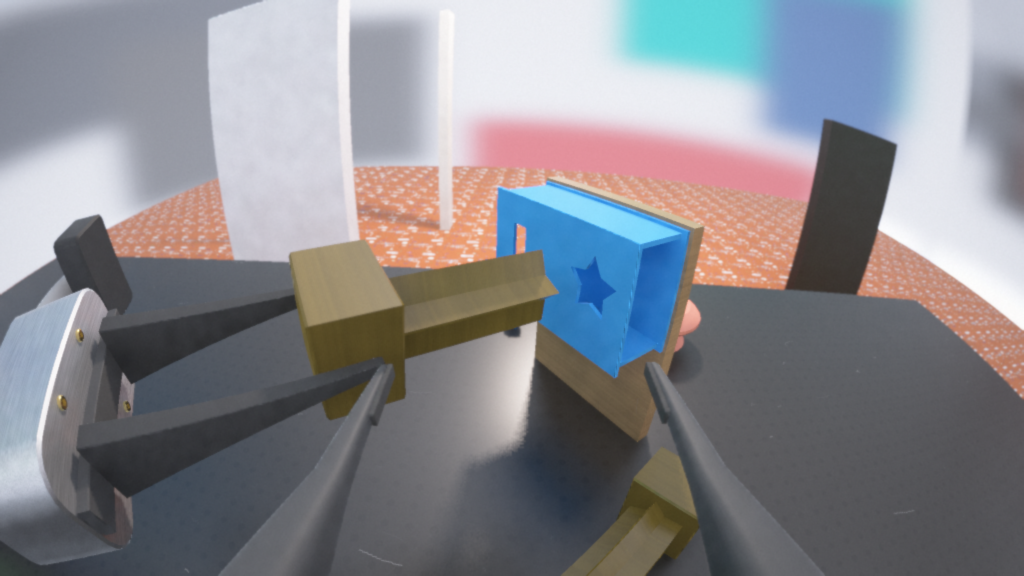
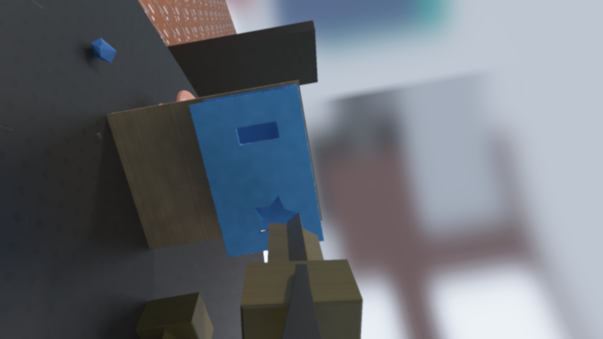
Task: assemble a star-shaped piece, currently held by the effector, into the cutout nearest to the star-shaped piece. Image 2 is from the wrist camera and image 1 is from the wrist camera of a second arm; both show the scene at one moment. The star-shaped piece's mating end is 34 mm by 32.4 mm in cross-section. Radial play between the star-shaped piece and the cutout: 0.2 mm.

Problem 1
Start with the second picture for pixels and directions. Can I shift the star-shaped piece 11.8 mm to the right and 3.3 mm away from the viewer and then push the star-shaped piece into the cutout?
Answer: Not yet. That move goes the wrong way. Tilt the star-shaped piece's back end 2° to the left, pivoting on its tip. Roll it 10° anticlockwise, as seen from its back end. Shift the star-shaped piece 11.8 mm to the left and 3.3 mm away from the viewer. Then guide it straight in.
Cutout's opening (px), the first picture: (591, 287)
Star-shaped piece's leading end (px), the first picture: (536, 282)
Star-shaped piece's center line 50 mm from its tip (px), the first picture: (437, 305)
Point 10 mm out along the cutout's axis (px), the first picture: (577, 292)
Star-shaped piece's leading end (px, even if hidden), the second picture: (291, 235)
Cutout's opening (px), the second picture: (275, 217)
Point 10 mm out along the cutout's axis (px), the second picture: (274, 222)
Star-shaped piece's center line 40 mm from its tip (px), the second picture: (294, 267)
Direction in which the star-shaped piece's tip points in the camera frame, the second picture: [-0.07, -0.25, 0.96]
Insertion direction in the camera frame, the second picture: [-0.04, -0.27, 0.96]
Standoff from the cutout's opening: 37.3 mm
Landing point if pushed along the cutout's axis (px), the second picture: (290, 214)
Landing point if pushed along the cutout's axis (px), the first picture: (593, 266)
